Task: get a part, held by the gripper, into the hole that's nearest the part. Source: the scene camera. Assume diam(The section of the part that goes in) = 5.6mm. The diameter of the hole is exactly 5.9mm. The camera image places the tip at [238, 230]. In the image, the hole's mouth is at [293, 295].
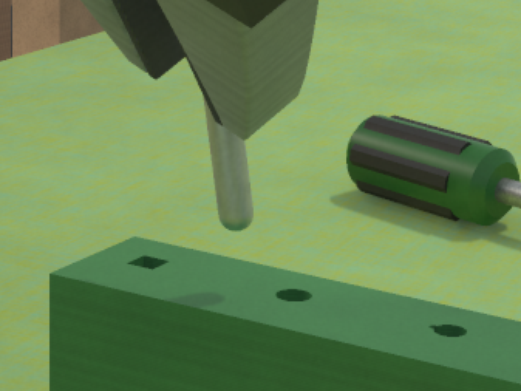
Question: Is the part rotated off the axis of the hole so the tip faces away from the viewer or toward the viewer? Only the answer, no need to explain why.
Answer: Toward
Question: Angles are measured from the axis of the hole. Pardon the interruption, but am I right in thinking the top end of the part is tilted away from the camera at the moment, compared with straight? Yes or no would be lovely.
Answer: Yes
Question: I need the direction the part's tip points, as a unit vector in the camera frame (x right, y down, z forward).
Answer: [0.09, 0.98, 0.20]
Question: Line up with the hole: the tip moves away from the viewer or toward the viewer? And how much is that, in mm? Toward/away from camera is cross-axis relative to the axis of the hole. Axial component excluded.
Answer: Toward, 3 mm
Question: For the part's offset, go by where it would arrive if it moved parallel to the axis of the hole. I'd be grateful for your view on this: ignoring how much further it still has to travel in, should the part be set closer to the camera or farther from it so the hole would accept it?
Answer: closer
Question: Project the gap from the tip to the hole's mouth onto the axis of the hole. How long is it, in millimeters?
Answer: 10 mm
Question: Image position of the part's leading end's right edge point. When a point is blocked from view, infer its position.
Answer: [246, 229]
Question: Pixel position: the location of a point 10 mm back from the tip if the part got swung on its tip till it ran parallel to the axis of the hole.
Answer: [240, 170]
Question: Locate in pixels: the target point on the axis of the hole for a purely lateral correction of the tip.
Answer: [296, 237]
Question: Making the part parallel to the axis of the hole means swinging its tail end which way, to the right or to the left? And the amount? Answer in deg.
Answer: Right, 9.0°
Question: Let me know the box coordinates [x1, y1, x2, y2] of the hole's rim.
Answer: [275, 289, 312, 301]
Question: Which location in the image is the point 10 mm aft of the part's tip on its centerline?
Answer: [230, 169]
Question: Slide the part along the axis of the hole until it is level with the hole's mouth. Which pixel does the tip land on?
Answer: [236, 287]
